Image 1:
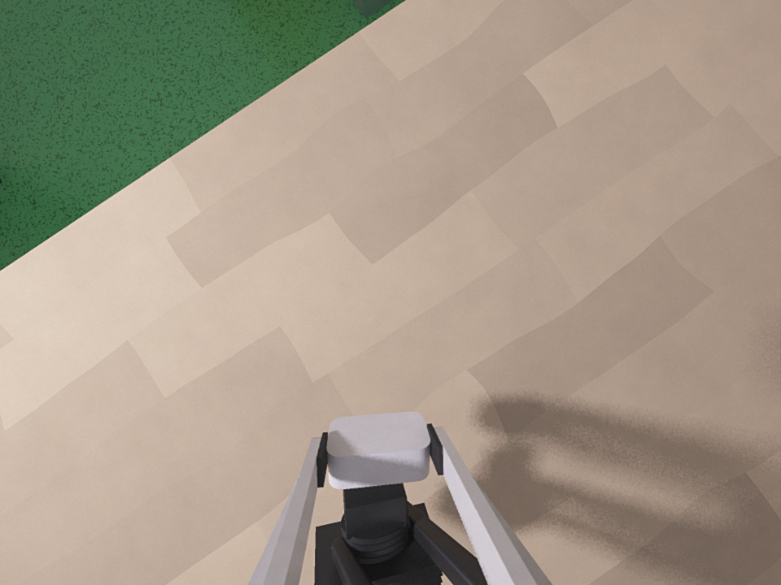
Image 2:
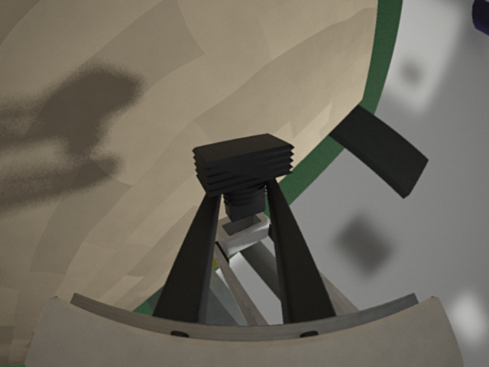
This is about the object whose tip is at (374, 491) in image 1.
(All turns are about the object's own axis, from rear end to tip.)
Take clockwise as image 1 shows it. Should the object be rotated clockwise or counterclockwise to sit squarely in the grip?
Counterclockwise

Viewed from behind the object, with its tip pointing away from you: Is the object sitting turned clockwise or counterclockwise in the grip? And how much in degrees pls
Counterclockwise, 26.0°

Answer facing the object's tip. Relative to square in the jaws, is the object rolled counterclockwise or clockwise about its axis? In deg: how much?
Clockwise, 26.0°

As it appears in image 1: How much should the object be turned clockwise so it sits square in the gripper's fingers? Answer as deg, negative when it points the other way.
-26.0

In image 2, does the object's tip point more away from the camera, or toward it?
Away
